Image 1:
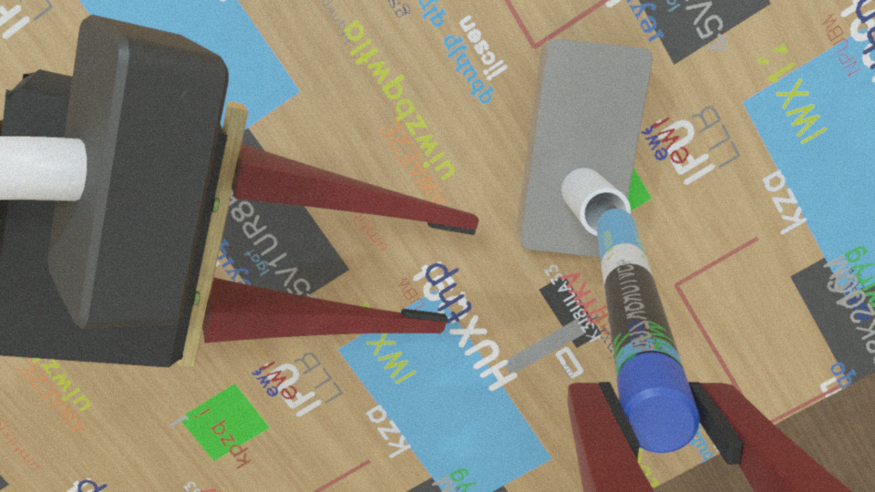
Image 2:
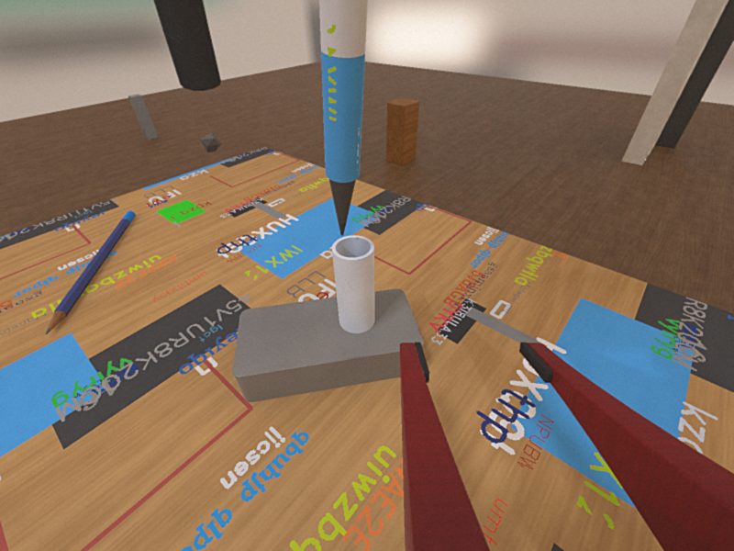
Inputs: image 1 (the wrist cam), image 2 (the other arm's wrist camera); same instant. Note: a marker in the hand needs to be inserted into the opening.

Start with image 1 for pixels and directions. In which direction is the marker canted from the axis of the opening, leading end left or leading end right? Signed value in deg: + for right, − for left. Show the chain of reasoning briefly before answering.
Leading end at (610, 205)
50 mm back along its center line: (620, 245)
If it were straight, that would be at (647, 240)
The difference has a component of 26.4 px left
At about 3.38 px/mm, that's 26.4 / 3.38 = 7.8 mm
Its rear end leans asin(7.8 / 50) = 9° that way, so its leading end points right
Answer: 9

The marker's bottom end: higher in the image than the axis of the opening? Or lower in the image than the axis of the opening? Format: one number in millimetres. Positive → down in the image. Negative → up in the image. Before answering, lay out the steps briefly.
Leading end at (610, 205), opening at (605, 212)
Gap along the axis ≈ 7.3 mm
Pushed straight in, it lands at (606, 201)
Its miss has a component of 11.5 px up in the image
Scale that way ≈ 2.61 px/mm
Offset = 11.5 / 2.61 = 4.4 mm
Answer: -4.4

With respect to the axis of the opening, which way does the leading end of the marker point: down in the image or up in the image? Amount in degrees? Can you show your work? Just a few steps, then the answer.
Leading end at (610, 205)
50 mm back along its center line: (620, 245)
If it were straight, that would be at (647, 240)
The difference has a component of 5.6 px down in the image
At about 3.25 px/mm, that's 5.6 / 3.25 = 1.7 mm
Its rear end leans asin(1.7 / 50) = 2° that way, so its leading end points up in the image
Answer: up, 2°
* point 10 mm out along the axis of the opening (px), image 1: (611, 218)
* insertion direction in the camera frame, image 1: [0.02, -0.27, 0.96]
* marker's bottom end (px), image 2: (342, 234)
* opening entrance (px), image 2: (353, 247)
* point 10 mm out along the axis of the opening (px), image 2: (352, 227)
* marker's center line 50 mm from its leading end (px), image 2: (342, 115)
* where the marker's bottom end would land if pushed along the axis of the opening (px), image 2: (343, 248)
